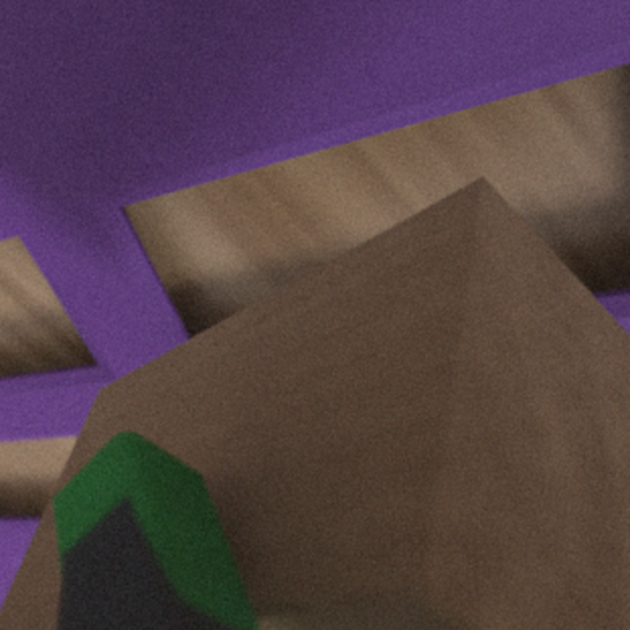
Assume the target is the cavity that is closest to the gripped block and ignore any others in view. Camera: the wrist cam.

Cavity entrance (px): x=362, y=249
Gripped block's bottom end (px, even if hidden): x=320, y=374
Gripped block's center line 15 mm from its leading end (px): x=283, y=515
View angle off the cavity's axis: 38°
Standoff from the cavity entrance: 13.5 mm
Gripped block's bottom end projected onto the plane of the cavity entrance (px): x=341, y=272
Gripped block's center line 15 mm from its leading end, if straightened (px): x=291, y=515
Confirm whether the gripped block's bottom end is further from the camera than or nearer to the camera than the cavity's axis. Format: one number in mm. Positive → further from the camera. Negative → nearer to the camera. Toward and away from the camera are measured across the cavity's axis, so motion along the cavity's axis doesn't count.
+2.8
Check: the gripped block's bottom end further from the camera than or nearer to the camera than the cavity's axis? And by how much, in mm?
2.8 mm further
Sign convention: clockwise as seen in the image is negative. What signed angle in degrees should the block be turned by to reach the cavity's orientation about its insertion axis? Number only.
-24
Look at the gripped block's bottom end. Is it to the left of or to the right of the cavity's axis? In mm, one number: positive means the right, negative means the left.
-1.4
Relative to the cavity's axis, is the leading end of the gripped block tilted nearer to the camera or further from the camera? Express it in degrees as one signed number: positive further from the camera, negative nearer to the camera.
-1
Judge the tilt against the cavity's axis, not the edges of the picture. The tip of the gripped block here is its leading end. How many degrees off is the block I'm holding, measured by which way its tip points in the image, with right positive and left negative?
2°
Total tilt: 2°
